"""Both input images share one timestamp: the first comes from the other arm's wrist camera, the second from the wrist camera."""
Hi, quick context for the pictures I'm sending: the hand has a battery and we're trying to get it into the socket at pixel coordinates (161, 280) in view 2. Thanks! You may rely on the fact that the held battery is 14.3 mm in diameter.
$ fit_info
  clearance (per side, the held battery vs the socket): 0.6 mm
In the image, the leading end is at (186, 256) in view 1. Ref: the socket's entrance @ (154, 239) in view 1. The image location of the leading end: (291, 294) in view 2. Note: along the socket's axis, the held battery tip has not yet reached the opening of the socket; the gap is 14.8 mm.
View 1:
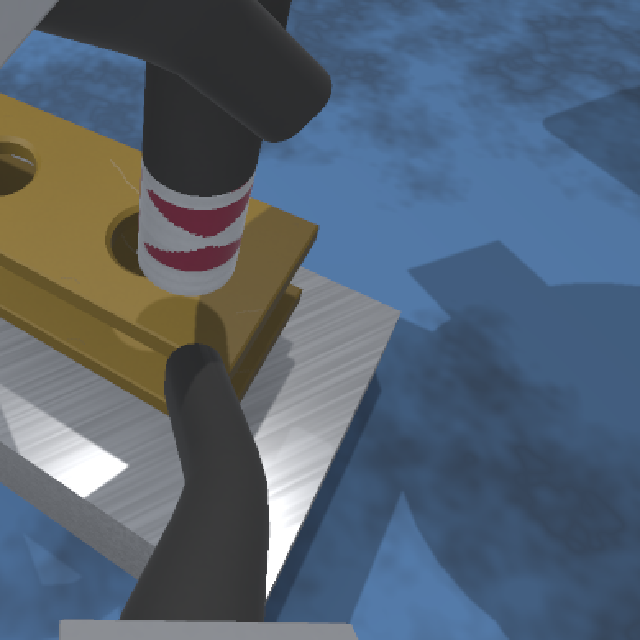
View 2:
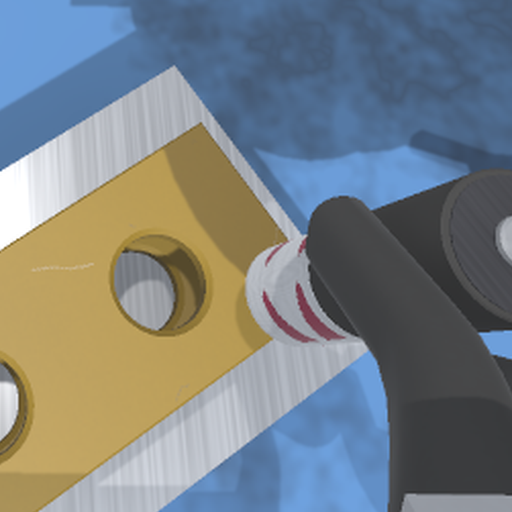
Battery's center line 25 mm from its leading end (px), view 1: (201, 134)
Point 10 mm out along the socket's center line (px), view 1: (155, 200)
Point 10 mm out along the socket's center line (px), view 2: (175, 274)
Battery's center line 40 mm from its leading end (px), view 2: (454, 258)
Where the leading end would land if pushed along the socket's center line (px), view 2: (258, 302)
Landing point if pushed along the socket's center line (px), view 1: (181, 314)
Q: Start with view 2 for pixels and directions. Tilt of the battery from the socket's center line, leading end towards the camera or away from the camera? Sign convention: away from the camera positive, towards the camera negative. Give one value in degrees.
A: -3
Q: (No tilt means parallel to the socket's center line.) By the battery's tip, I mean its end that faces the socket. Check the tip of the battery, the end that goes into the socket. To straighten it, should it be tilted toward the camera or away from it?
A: Away from it
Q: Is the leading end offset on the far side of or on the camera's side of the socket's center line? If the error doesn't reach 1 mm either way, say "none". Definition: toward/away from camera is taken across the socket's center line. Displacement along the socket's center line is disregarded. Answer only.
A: Far side
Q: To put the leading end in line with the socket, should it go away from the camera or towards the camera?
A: Towards
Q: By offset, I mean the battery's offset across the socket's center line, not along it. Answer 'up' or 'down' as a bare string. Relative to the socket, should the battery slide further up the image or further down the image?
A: up
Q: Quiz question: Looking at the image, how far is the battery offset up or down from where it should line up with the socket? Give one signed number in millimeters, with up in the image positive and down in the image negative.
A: -8 mm
